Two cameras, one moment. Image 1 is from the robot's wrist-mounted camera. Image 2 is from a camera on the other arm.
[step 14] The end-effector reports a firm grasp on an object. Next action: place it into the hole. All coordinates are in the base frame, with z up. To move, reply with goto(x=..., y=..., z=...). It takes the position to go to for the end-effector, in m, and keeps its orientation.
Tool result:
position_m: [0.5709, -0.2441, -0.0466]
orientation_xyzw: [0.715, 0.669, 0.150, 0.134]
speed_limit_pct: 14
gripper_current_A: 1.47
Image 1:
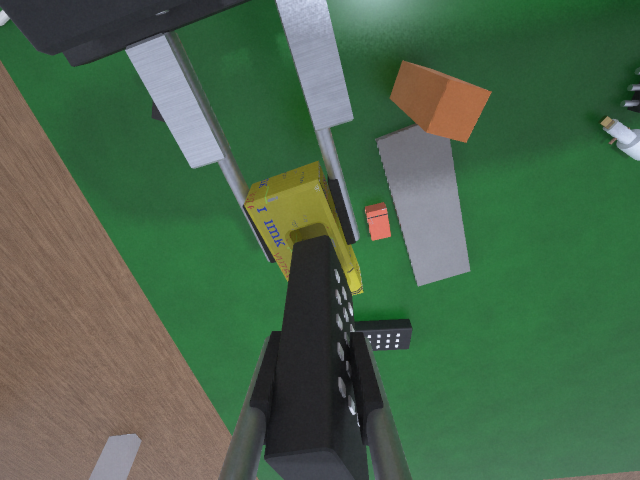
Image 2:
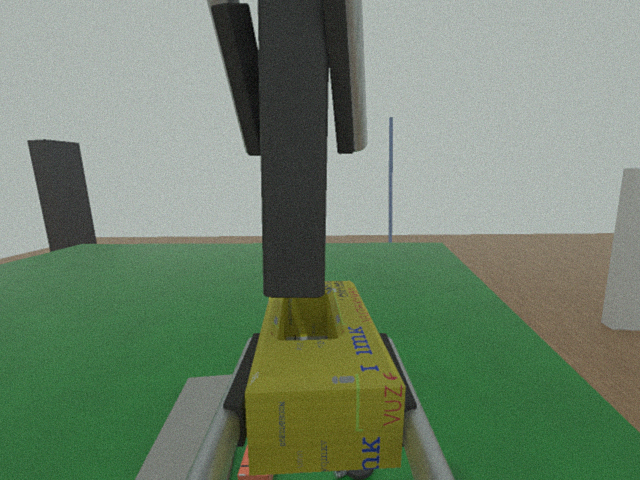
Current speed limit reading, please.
14%
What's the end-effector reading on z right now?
-0.0466
